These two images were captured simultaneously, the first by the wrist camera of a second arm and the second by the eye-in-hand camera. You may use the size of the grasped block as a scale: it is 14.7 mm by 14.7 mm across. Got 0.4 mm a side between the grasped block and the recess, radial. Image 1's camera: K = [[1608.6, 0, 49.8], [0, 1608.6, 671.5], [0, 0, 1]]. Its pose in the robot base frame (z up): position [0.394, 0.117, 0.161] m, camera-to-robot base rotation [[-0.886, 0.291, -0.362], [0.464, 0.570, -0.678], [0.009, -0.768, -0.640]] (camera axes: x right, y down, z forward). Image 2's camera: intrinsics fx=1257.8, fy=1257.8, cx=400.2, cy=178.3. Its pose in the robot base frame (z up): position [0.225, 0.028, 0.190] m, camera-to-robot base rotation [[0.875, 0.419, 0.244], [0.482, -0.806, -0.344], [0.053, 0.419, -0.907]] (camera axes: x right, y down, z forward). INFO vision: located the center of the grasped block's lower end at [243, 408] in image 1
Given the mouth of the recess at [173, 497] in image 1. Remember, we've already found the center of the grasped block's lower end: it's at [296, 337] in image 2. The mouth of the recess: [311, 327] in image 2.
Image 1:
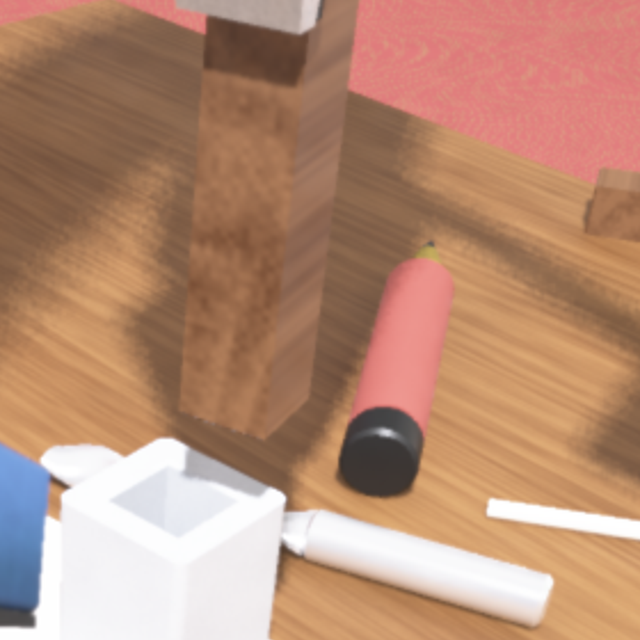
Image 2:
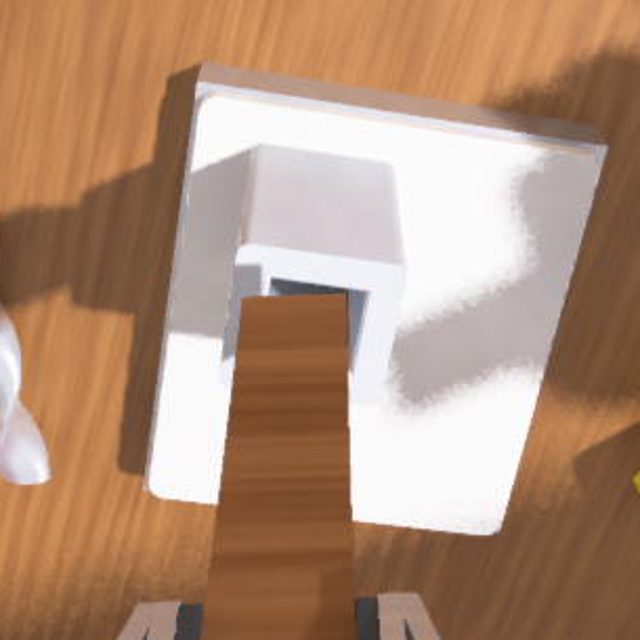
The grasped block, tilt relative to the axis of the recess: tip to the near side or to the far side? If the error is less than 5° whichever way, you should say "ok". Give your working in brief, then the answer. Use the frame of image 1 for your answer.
If it were straight, the grasped block would be seen about 60° from end-on
It's seen about 60° from end-on
Its rear end leans 60 - 60 = 0°
Final answer: ok

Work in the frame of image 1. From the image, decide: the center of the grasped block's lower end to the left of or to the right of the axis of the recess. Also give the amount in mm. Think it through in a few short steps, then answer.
Tip at [243, 408], recess at [173, 497]
Gap along the axis ≈ 19.4 mm
Pushed straight in, it lands at [233, 513]
Its miss has a component of 61.5 px right
Scale that way ≈ 6.14 px/mm
Offset = 61.5 / 6.14 = 10.0 mm
Final answer: right, 10.0 mm

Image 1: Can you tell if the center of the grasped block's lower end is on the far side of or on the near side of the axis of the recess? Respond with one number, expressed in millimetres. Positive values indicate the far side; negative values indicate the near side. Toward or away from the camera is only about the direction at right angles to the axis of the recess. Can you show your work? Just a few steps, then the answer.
Image 1: tip at [243, 408], recess at [173, 497]
Image 2: tip at [296, 337], recess at [311, 327]
Let g be the gap along the axis, d the offset away from image 1's camera, and s the offset to the right in image 1
s ≈ 10.0 mm
In image 1 it looks 14.3 mm out along the axis: 0.83 g + 0.55 d - 0.01 s = 14.3
In image 2 it looks -2.1 mm across the axis (right is positive): -0.87 d - 0.49 s = -2.1
Solving: g = 19.5 mm, d = -3.2 mm
Final answer: -3.2

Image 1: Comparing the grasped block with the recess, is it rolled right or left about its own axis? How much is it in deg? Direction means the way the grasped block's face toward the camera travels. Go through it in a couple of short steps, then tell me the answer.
Across its tip, its midline runs from [206, 396] to [282, 421]
Matched to the recess, that would run from [210, 393] to [278, 424]
So it's rolled about 11° right
Final answer: right, 11°
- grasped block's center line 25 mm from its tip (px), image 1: [258, 257]
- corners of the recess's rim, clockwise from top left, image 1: [106, 497], [168, 461], [240, 497], [178, 536]
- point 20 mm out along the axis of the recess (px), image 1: [180, 390]
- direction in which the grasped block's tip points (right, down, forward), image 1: [-0.01, 0.77, 0.64]
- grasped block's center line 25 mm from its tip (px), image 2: [291, 442]
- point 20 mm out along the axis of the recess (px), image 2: [309, 398]
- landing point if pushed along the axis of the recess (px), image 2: [299, 272]
